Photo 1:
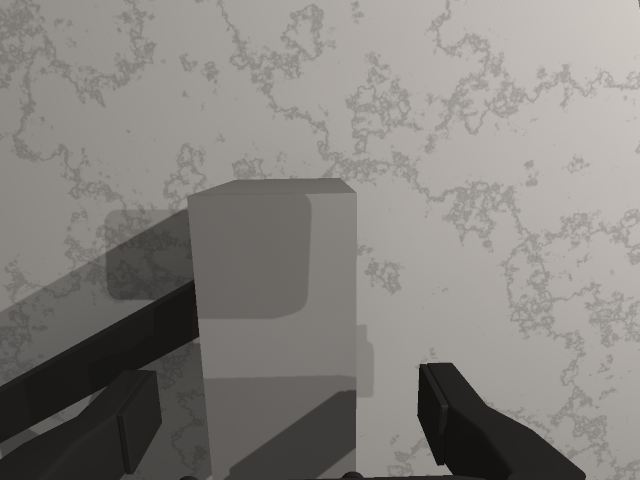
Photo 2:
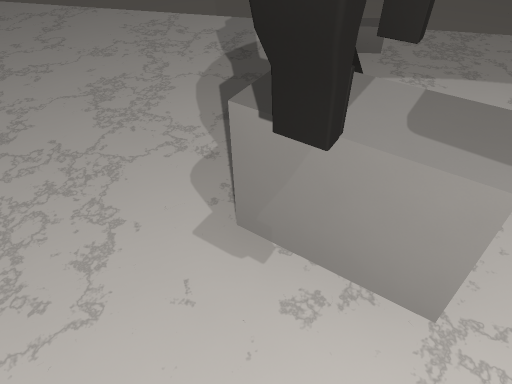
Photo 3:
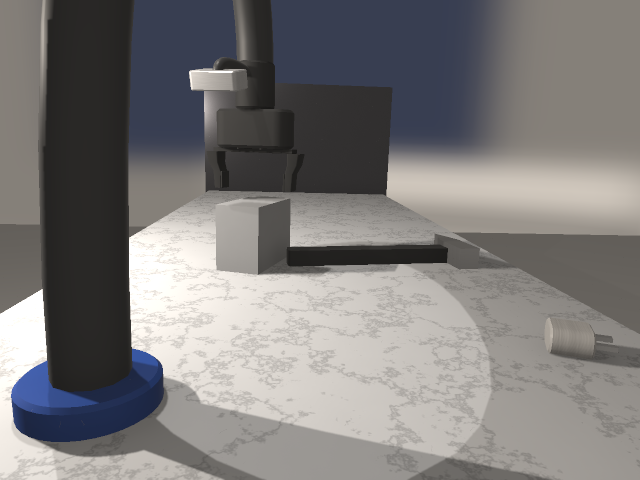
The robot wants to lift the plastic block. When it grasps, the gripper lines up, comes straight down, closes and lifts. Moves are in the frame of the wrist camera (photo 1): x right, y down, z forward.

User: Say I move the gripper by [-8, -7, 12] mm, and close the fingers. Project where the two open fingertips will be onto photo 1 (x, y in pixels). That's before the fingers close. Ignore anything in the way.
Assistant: [152, 367] and [390, 361]

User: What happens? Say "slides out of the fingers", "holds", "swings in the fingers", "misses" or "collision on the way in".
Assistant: misses

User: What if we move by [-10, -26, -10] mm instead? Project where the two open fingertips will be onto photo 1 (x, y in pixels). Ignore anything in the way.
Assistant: [117, 330] and [395, 324]

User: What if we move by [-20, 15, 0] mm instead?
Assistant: [104, 438] and [362, 431]

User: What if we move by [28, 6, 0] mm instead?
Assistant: [238, 412] and [495, 405]

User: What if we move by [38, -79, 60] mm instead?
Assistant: [282, 194] and [463, 191]

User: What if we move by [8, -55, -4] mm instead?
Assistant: [179, 242] and [445, 237]

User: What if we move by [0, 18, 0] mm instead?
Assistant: [159, 447] and [417, 440]

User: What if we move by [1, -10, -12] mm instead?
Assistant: [148, 379] and [429, 372]
